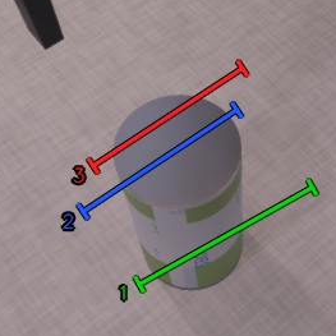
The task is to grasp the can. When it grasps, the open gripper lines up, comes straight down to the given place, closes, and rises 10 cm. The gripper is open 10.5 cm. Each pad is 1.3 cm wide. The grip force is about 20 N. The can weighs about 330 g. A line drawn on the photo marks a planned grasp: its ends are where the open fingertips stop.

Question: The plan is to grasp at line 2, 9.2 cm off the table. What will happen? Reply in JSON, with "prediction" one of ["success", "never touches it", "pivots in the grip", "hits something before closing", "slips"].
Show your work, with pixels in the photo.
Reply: Open fingertips: [83, 211] and [236, 109]
Way in: clear.
The fingers overlap it by 3.0 cm from their tips.
Width at the pads: 6.2 cm
Once gripped, the pads press on it about 15° from head-on.
Weight: about 330 g
Center of mass: [186, 201], 1.6 cm horizontally from the middle of where it's gripped
The pads can hold that.
Answer: {"prediction": "success"}
